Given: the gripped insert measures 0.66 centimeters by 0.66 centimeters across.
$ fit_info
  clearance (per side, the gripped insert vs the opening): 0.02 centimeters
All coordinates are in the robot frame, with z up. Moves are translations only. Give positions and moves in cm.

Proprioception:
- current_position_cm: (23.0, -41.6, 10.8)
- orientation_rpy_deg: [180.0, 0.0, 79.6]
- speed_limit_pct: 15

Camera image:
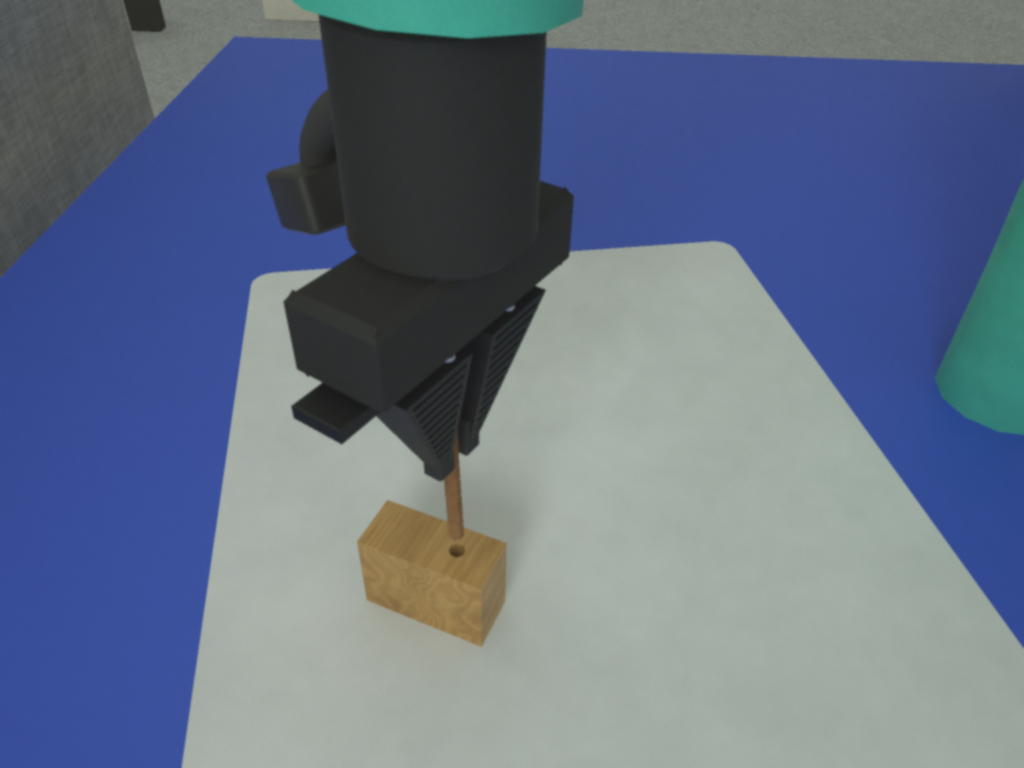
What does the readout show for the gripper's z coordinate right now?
10.8
